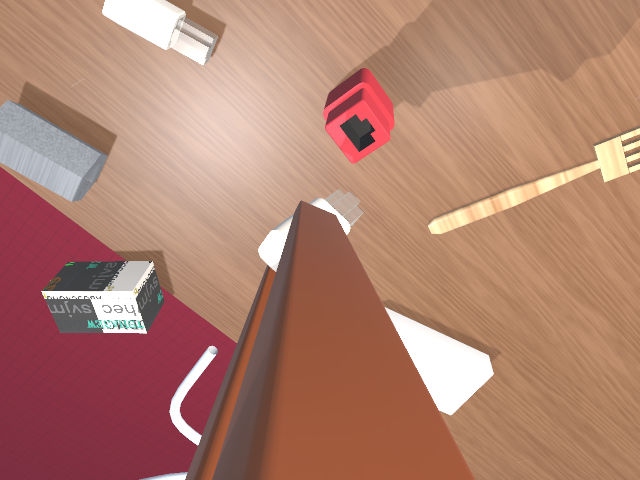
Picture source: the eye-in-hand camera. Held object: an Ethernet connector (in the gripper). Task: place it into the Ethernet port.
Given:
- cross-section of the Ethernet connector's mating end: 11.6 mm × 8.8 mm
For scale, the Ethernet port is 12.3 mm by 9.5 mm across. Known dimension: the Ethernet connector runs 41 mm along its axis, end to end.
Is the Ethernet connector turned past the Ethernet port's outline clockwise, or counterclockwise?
counterclockwise
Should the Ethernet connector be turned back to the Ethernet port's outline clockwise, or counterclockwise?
clockwise
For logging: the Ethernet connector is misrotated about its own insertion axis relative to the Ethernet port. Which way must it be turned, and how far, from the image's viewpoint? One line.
clockwise 19 degrees
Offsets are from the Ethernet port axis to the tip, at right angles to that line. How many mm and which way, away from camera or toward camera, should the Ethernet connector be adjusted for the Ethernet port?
18.5 mm toward the camera.
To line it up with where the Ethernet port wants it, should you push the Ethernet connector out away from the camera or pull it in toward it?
Pull in
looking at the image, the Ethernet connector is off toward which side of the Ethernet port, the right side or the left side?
the left side
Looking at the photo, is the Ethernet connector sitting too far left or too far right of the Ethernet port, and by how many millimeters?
Too far left, 1.5 mm
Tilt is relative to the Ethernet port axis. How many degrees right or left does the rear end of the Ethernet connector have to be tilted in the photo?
23° right.
